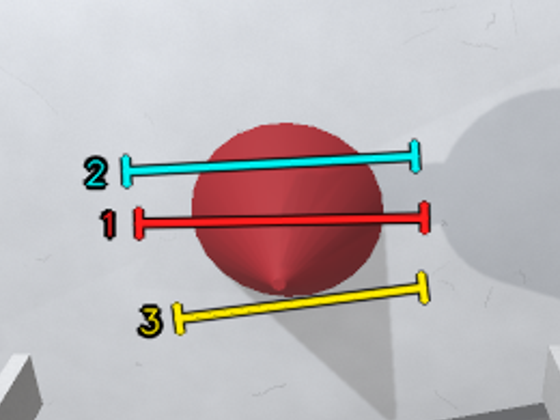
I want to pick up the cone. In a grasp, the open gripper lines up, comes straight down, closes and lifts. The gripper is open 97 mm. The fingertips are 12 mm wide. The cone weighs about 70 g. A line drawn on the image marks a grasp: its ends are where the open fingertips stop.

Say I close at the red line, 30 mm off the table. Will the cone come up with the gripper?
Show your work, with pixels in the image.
Open fingertips: (138, 223) and (424, 217)
Way in: clear.
The fingers overlap it by 15 mm from their tips.
They meet a corner or a slope.
That's too steep for friction to hold.
Answer: No
